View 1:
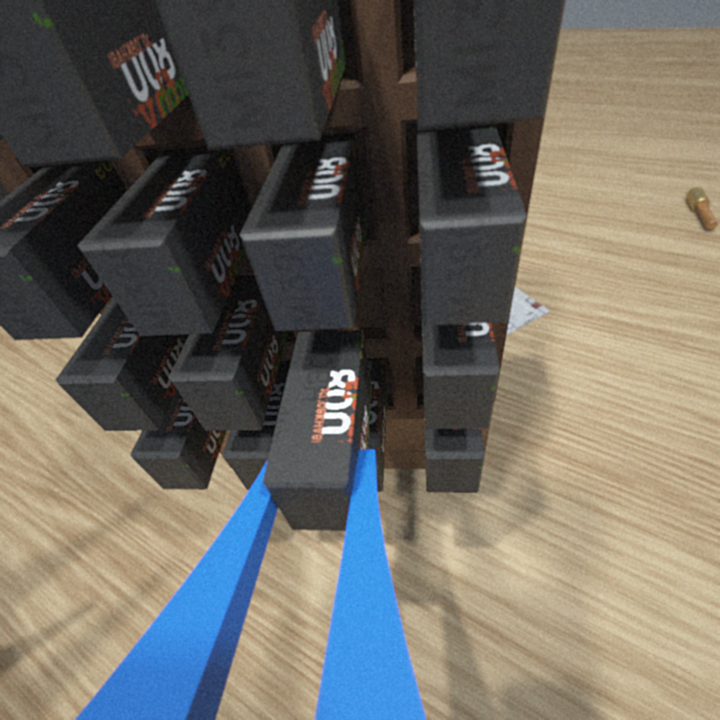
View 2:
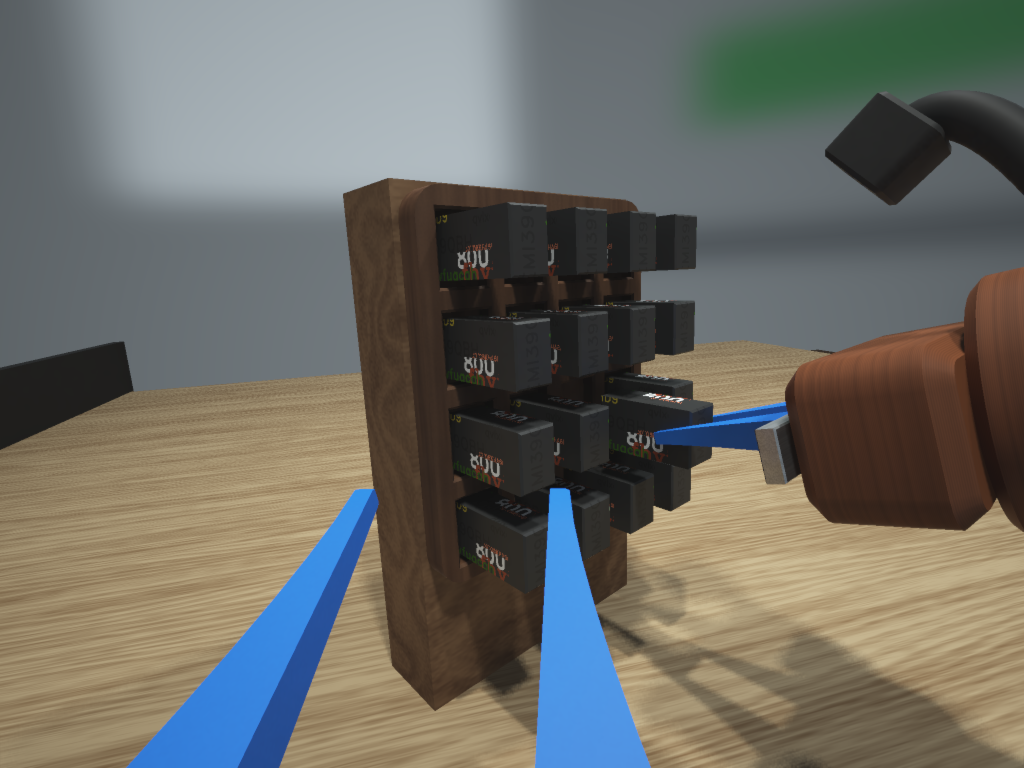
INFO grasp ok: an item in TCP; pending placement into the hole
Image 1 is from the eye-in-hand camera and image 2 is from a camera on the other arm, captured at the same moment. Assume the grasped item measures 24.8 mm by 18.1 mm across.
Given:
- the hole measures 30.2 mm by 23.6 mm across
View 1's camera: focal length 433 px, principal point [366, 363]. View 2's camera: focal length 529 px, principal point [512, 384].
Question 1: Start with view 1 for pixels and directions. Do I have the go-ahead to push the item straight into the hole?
Yes. It's lined up and straight, so push it straight in.
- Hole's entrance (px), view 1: [347, 309]
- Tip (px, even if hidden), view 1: [337, 359]
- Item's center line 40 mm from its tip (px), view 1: [319, 483]
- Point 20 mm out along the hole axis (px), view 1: [341, 353]
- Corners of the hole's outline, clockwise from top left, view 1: [303, 274], [378, 270], [386, 340], [321, 343]
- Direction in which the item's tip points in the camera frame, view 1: [0.06, -0.74, 0.67]
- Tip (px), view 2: [612, 417]
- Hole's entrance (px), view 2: [579, 409]
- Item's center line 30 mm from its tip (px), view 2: [667, 428]
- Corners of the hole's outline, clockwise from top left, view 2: [562, 383], [593, 376], [594, 432], [564, 442]
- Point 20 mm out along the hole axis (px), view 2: [610, 415]
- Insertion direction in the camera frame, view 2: [-0.66, -0.12, 0.74]
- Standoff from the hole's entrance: 22 mm
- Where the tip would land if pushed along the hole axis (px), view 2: [578, 409]
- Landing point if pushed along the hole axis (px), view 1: [344, 310]
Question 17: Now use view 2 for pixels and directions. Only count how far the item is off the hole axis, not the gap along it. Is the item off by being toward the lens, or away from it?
Toward the lens, 1 mm.
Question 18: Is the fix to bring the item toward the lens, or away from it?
Away from the lens, 1 mm.
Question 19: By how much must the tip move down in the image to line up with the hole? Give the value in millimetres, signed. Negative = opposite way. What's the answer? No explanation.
-1
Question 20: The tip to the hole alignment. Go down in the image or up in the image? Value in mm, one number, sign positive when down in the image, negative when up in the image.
-1
